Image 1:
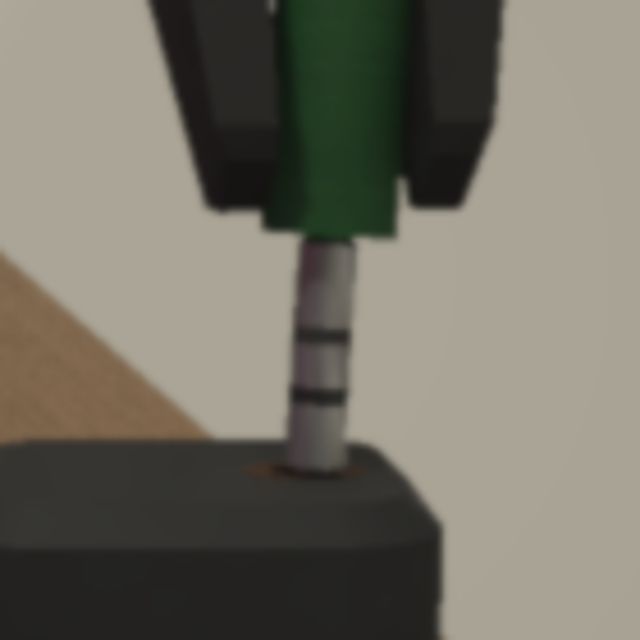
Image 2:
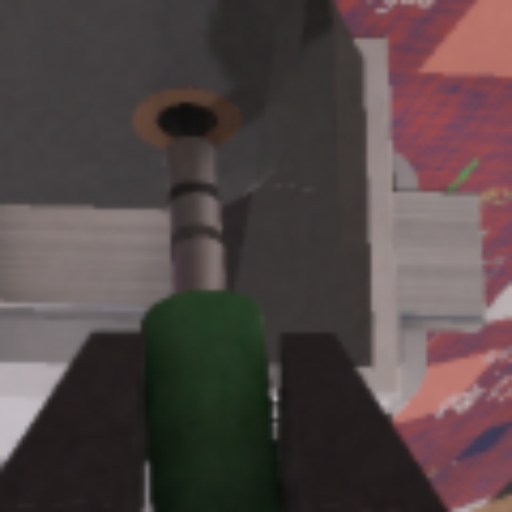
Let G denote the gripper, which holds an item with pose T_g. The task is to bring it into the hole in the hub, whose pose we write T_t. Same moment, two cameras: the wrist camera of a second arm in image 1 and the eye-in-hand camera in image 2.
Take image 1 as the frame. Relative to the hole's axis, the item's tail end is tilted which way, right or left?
right
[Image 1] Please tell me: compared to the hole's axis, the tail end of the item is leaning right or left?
right
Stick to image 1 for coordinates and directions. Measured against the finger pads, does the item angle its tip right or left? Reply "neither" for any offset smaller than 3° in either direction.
left
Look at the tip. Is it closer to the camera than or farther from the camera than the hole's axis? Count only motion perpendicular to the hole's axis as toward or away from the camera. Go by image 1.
closer
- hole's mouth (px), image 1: [305, 470]
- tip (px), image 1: [313, 473]
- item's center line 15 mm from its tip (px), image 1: [329, 217]
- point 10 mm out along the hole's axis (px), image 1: [305, 303]
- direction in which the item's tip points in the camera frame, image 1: [-0.06, 1.00, 0.05]
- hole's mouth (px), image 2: [186, 120]
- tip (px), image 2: [189, 144]
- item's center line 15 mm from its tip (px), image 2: [203, 335]
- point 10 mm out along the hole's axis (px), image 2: [187, 244]
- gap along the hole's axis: 0 mm
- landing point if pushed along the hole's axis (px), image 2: [188, 142]
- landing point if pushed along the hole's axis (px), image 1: [313, 477]
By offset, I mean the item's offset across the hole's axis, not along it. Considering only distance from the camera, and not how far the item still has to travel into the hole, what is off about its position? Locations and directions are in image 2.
It is too far from the camera
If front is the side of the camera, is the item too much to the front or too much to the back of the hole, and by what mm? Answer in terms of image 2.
Too much to the back, 3 mm.
